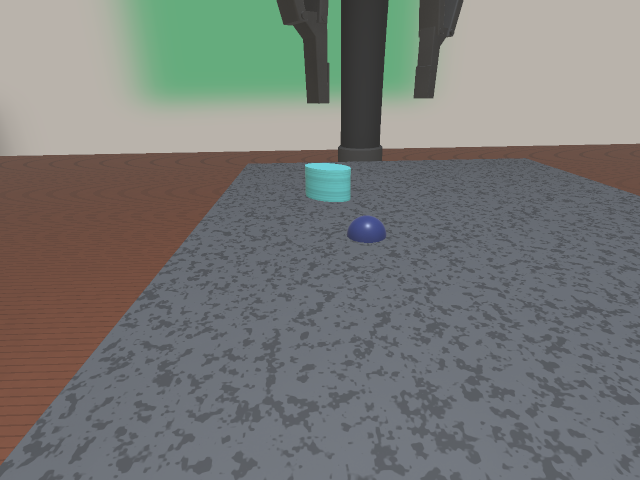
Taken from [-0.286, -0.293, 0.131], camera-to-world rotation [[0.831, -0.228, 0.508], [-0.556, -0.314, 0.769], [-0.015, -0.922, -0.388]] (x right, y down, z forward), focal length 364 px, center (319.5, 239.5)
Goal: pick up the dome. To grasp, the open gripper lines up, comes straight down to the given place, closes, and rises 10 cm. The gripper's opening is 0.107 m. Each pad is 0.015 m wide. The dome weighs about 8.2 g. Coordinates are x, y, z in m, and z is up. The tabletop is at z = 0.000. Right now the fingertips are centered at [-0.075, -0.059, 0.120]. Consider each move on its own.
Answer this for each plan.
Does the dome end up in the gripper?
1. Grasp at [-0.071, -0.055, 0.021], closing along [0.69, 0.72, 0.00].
No.
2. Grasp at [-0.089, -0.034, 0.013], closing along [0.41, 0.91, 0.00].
No.
